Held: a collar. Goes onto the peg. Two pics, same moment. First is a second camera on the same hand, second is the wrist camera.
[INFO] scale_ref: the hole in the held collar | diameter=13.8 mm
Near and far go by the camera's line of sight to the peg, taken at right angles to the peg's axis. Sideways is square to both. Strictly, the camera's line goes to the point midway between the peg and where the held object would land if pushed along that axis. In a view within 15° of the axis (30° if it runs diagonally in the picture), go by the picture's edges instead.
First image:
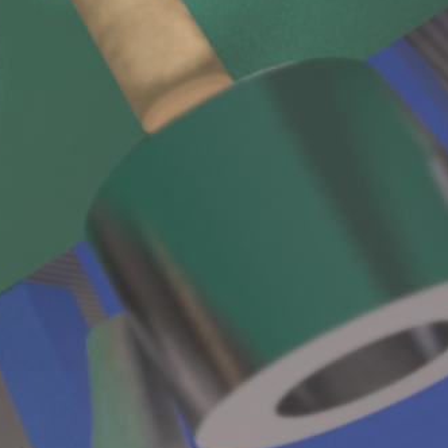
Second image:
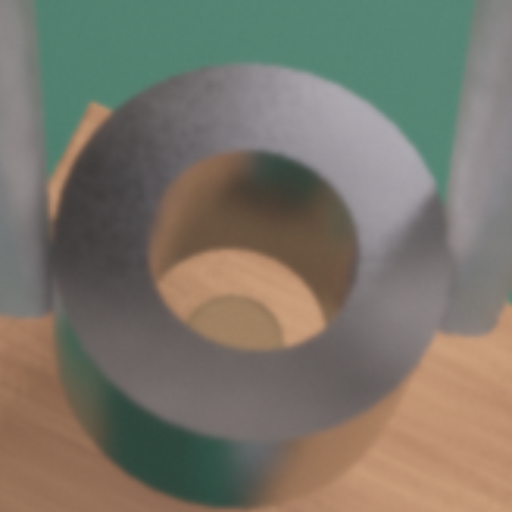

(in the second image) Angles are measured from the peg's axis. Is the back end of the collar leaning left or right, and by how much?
Right, 4°
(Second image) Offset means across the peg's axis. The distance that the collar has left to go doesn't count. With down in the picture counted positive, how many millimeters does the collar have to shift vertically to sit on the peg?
-1 mm
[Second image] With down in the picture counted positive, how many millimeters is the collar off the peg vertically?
1 mm
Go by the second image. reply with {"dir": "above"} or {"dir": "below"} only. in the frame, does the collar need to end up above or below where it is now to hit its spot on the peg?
{"dir": "above"}
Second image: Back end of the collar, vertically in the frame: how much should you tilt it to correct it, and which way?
6°, down
